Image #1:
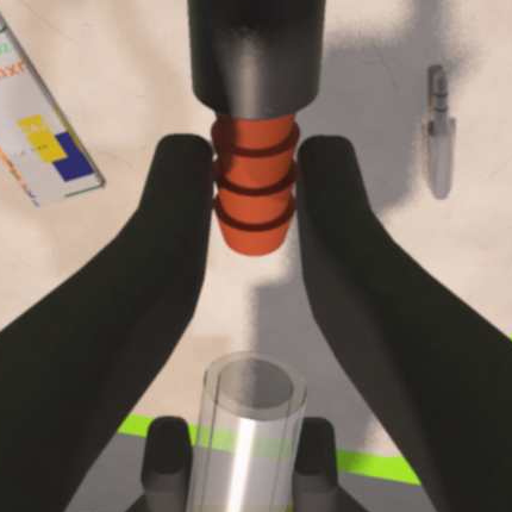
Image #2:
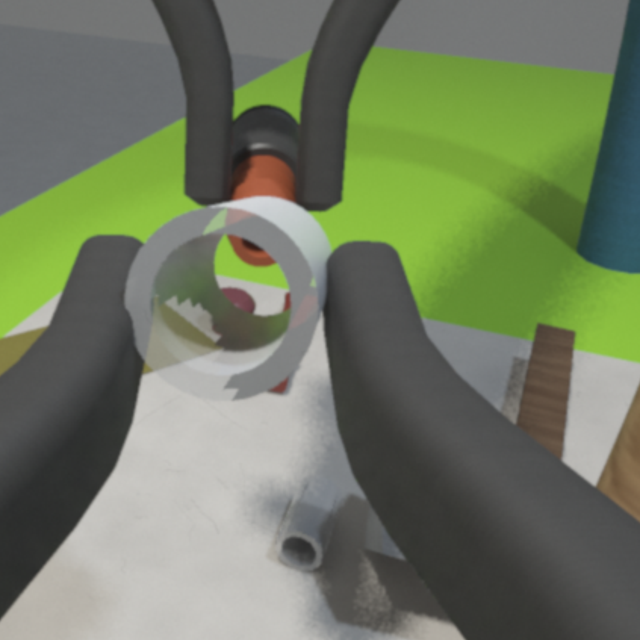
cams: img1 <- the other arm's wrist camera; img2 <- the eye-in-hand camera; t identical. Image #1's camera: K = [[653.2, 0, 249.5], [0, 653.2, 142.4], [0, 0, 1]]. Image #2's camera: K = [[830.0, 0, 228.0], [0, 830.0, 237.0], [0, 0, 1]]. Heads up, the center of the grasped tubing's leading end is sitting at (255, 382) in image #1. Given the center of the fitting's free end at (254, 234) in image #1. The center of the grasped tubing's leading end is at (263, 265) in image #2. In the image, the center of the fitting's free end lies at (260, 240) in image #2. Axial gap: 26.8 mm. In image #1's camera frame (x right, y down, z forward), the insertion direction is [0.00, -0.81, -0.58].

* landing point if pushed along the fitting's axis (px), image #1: (257, 271)
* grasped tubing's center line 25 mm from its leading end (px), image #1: (237, 497)
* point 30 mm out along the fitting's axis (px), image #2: (256, 330)

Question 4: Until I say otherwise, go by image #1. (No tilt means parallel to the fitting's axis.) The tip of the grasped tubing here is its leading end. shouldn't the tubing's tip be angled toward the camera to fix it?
yes

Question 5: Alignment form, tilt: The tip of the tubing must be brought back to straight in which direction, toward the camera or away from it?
The tip must be brought back 18° toward the camera.

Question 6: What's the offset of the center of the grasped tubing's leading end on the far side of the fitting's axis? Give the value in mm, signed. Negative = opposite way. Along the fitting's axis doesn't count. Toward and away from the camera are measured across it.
-7.7

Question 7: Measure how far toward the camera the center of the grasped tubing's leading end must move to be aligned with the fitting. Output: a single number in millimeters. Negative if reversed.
-7.7

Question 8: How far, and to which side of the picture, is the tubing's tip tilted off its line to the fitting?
7° to the right

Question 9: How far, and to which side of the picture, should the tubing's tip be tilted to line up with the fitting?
7° to the left

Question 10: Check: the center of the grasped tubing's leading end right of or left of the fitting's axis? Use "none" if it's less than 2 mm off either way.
none

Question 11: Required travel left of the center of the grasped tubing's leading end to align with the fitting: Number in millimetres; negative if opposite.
0.5
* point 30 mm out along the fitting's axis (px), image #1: (253, 355)
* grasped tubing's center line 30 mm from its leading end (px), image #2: (223, 301)
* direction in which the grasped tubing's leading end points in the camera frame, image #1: [0.13, -0.94, -0.30]
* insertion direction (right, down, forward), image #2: [0.05, -0.38, 0.92]
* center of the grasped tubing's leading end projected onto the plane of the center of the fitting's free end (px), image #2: (266, 194)

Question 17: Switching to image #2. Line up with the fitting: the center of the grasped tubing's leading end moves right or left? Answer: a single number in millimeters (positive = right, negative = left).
-0.6

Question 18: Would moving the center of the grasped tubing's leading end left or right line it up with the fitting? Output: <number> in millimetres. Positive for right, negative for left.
-0.6

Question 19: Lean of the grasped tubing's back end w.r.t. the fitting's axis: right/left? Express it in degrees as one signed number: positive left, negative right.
7

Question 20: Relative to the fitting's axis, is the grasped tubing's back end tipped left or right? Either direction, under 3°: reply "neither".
left

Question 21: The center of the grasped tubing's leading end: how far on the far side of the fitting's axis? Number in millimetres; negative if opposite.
-7.7

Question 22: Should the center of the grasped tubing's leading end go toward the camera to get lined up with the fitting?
no
